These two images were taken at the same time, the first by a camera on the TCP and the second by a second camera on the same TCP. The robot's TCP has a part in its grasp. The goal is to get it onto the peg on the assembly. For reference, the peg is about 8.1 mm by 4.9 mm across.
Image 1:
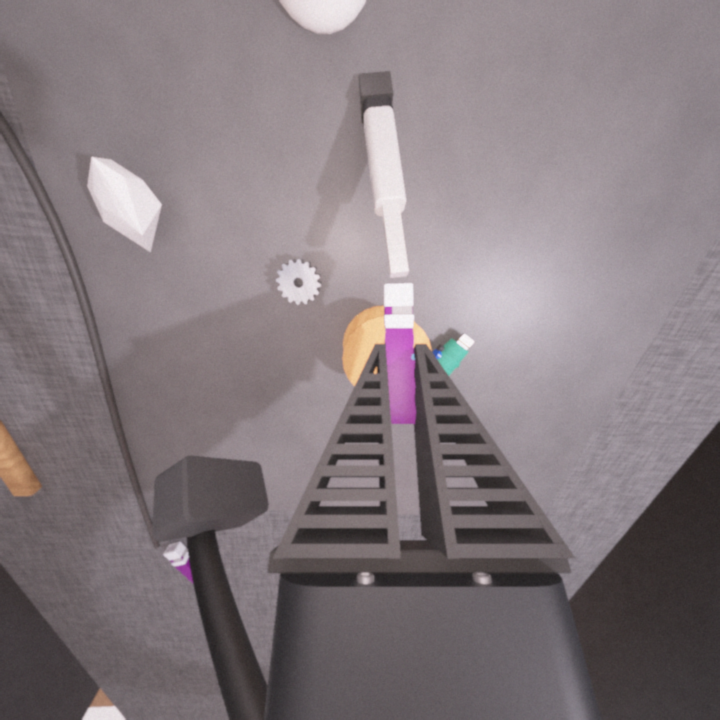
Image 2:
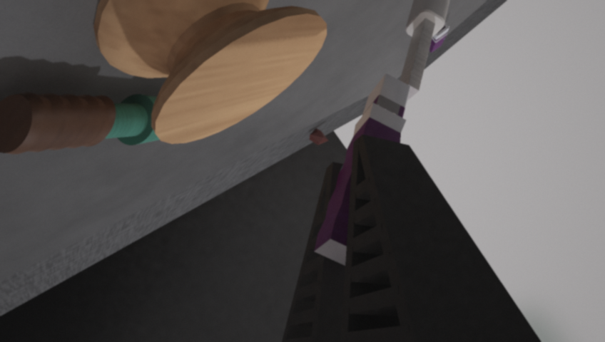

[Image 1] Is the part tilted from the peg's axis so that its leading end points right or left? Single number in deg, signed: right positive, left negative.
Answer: 6
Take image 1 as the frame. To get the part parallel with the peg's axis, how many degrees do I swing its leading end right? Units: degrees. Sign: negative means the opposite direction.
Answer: -6
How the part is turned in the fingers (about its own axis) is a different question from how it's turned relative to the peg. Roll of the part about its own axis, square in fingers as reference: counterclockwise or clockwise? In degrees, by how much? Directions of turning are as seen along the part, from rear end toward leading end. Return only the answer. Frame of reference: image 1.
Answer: 4° counterclockwise
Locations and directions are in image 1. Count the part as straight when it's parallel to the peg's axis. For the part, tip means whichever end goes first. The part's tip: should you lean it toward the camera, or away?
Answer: away
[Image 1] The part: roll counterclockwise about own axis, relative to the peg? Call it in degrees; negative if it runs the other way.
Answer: 4
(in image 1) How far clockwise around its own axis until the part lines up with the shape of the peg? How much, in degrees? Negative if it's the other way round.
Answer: 4
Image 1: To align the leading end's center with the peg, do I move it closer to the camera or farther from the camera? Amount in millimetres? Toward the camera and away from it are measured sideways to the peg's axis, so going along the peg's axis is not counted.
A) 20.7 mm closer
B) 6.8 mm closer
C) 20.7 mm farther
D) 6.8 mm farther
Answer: B
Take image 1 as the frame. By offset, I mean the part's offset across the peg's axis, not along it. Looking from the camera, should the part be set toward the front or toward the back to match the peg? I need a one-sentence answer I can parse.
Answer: It should be set toward the front.
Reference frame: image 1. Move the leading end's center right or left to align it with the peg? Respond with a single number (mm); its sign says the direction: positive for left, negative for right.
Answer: -1.6
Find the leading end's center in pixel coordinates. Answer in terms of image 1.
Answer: (397, 287)
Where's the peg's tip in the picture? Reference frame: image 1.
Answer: (399, 274)
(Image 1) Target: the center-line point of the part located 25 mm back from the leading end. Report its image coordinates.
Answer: (398, 337)
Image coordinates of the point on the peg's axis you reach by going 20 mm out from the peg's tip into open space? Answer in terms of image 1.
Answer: (404, 315)
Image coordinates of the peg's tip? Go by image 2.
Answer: (407, 93)
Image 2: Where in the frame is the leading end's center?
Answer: (389, 91)
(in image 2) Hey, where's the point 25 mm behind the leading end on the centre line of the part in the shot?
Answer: (373, 143)
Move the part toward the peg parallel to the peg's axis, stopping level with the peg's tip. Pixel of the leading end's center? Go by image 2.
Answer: (391, 84)
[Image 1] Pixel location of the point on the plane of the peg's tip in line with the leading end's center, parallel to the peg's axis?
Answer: (396, 281)
